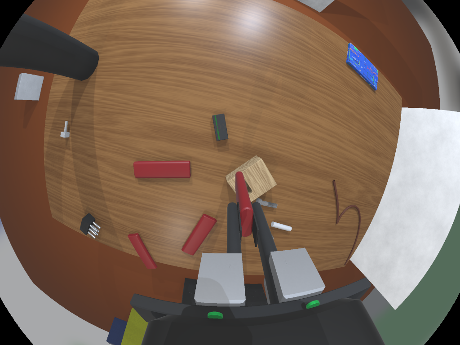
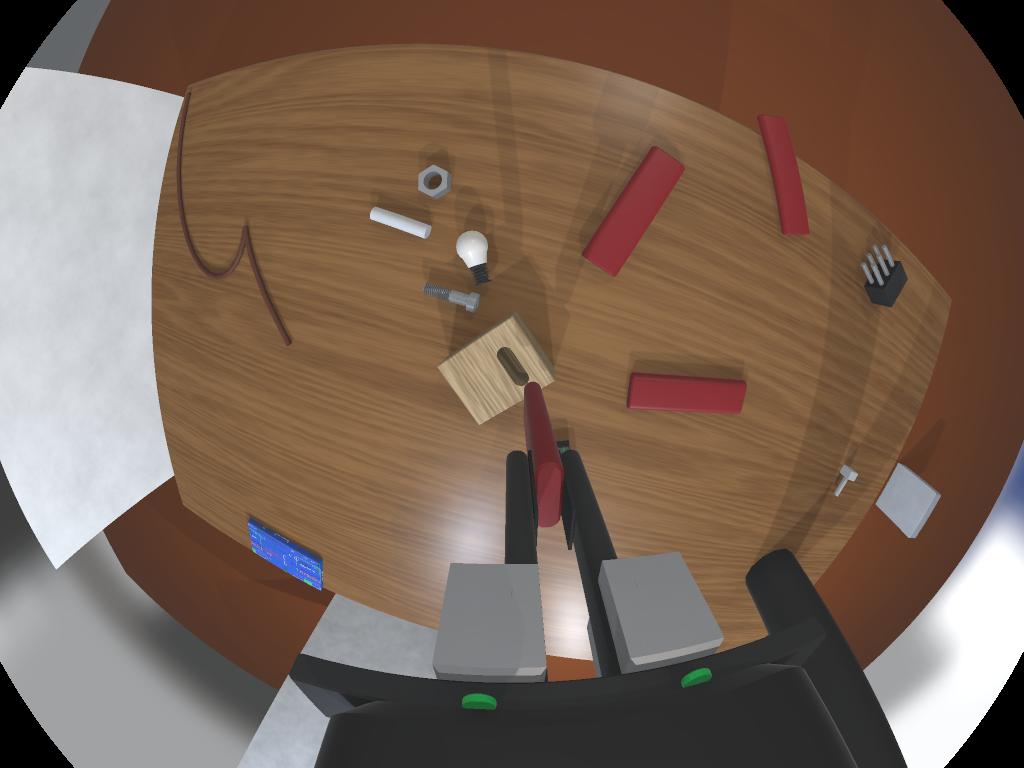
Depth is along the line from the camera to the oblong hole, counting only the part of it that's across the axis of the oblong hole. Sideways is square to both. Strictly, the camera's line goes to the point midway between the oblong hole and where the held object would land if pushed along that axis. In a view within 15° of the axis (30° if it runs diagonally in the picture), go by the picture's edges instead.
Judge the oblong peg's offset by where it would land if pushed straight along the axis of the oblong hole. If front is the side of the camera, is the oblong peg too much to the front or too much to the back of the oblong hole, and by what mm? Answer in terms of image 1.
Too much to the front, 19.4 mm.
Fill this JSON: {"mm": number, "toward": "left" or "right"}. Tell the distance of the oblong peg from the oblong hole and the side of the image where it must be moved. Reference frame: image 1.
{"mm": 3.6, "toward": "right"}
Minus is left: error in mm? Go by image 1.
-3.6 mm
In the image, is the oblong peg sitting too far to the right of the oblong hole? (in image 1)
No
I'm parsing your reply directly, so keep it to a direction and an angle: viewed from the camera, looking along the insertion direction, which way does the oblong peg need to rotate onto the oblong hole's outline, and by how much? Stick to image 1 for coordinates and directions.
counterclockwise 34°
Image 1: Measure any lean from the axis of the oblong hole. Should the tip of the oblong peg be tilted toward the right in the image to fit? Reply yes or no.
no
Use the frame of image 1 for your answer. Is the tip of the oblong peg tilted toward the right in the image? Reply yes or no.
yes
